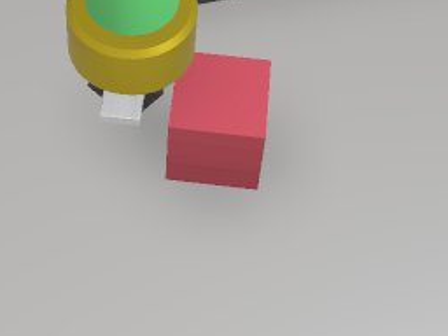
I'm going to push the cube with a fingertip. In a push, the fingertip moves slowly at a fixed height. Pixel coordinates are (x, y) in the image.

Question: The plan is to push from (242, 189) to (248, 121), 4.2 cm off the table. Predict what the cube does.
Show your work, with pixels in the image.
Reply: In the image, it goes mostly up.
The center of mass is at (218, 120). Projected to the push's height, it's at (220, 99).
The push's line passes right of the center of mass.
Pushing up, right of the center of mass, turns it counterclockwise.
Answer: It slides, and turns counterclockwise by about 20° (seen from above).
